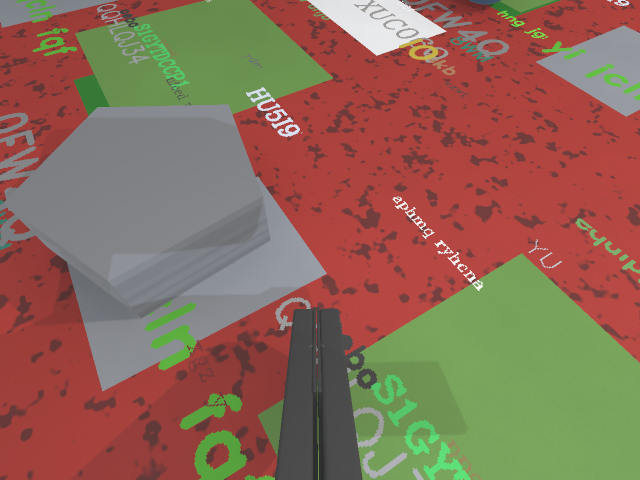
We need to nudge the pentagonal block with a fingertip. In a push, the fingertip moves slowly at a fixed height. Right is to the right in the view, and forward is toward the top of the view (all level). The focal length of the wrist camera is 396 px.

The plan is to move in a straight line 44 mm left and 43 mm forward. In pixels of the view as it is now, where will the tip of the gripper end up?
[184, 220]

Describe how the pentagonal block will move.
It slides along with almost no turn.

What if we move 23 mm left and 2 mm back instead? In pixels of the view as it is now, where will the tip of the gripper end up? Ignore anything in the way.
[230, 352]

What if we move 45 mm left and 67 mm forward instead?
[194, 168]

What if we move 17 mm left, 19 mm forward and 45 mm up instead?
[231, 175]

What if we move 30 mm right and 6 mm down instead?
[421, 353]
